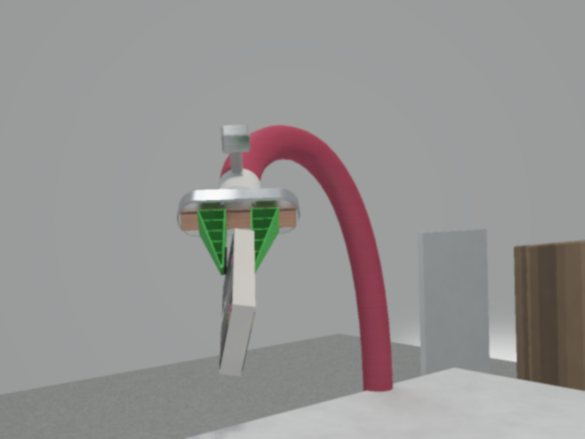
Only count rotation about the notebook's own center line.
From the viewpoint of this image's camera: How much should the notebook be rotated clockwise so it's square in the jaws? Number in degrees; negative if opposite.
-12
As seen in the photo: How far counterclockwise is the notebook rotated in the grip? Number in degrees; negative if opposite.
-12
